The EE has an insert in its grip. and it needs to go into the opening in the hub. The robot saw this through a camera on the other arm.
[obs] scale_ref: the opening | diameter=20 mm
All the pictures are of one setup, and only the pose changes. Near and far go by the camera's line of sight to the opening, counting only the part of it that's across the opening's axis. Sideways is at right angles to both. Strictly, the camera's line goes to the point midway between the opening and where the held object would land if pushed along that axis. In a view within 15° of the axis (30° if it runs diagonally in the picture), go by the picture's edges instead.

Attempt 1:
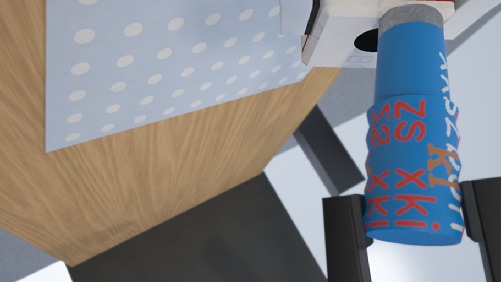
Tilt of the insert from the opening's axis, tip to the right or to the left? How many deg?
Right, 3.1 degrees
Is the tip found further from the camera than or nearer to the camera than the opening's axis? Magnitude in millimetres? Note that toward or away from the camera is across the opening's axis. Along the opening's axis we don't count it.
Nearer, 13 mm
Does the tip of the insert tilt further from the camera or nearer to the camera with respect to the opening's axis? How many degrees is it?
Further, 9.9 degrees
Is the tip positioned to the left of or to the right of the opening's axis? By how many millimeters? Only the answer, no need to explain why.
Right, 10 mm
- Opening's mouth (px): (381, 40)

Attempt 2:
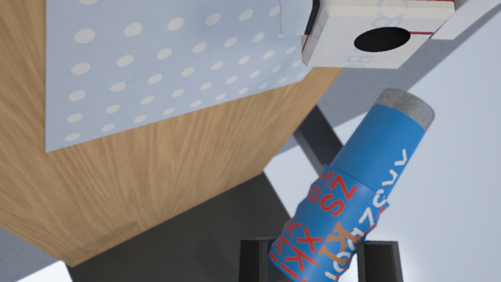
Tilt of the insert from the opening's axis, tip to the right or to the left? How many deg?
Right, 33.1 degrees
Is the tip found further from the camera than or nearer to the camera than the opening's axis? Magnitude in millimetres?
Nearer, 2 mm
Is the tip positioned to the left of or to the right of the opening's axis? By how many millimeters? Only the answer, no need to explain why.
Right, 8 mm
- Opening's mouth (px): (381, 40)

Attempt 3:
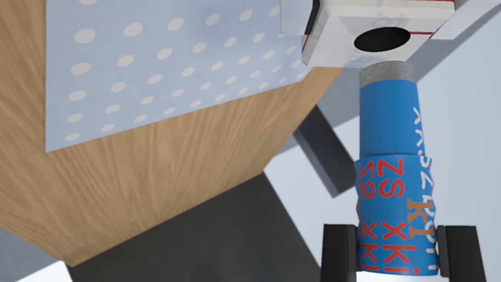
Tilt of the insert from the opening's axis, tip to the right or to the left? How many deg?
0.0 degrees
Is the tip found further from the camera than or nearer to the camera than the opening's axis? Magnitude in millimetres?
Further, 2 mm
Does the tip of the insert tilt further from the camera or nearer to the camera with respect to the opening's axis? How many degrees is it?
0.0 degrees
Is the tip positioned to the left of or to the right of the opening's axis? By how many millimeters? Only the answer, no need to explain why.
Right, 1 mm
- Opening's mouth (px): (381, 40)

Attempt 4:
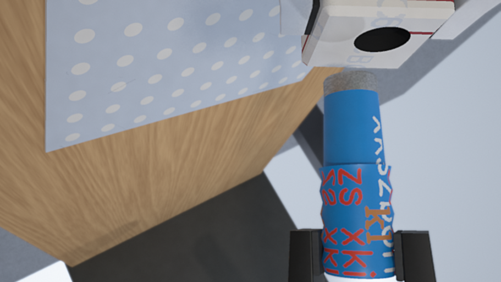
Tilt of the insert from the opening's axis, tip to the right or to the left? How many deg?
Left, 0.6 degrees
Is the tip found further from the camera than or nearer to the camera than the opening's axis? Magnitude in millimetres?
Further, 1 mm
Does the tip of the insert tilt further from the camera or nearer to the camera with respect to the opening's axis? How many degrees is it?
Nearer, 3.6 degrees
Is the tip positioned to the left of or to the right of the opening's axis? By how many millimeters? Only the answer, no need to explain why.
Left, 12 mm
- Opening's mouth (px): (381, 40)

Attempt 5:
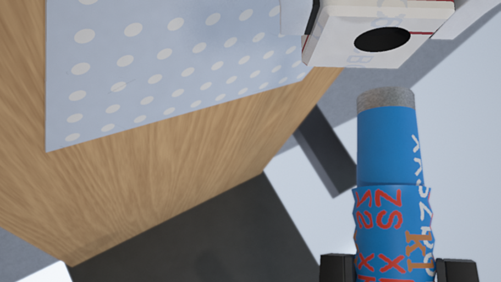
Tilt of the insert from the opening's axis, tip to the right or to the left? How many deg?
0.0 degrees
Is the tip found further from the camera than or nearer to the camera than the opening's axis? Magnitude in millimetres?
0 mm
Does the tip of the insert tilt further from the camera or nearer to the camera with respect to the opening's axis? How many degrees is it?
0.0 degrees
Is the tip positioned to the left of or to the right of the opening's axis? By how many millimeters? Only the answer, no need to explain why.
0 mm
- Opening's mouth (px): (381, 40)
